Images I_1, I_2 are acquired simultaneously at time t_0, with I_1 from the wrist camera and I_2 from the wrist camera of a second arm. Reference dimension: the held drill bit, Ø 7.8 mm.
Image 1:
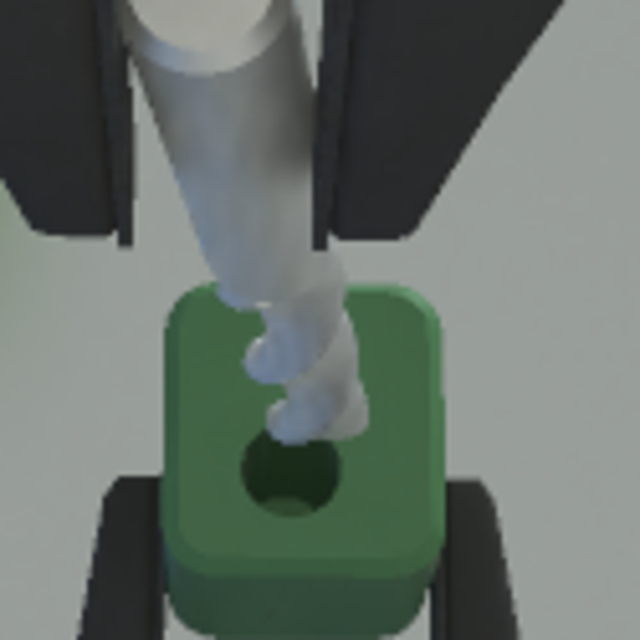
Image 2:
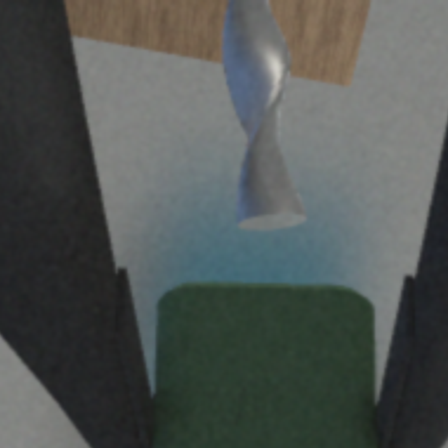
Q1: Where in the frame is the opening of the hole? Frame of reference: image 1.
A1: (291, 469)

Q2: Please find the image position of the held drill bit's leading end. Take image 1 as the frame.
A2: (317, 418)

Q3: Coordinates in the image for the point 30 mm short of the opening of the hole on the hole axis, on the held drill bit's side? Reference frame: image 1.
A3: (303, 342)

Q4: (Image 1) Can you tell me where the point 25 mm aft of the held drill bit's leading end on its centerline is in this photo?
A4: (296, 338)

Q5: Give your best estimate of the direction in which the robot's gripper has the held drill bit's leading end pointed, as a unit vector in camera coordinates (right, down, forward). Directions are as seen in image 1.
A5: [0.03, 0.17, 0.98]

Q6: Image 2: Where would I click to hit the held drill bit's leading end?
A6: (272, 222)

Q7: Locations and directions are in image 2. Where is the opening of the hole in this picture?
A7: (256, 318)

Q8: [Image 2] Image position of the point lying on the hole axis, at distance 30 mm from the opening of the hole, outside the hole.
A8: (258, 82)

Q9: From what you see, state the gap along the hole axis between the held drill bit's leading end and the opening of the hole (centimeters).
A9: 1.22

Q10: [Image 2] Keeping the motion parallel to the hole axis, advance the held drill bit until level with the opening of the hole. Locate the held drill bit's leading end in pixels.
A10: (271, 320)

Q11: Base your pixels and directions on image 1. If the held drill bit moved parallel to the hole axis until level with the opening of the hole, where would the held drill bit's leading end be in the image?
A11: (311, 465)

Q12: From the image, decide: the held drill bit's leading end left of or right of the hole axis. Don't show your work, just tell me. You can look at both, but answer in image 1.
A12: Right

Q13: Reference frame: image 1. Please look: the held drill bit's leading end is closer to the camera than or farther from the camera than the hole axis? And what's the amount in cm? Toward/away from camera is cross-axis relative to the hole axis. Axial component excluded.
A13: 0.05 cm farther

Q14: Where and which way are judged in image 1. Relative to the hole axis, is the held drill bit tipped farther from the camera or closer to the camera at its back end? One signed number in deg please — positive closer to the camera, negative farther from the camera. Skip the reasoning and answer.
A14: 6

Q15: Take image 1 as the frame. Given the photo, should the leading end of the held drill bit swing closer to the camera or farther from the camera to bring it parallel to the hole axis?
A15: Closer

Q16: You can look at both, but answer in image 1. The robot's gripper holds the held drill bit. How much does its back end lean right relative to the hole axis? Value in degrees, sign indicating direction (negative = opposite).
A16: -5

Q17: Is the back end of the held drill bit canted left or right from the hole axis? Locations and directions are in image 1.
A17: Left
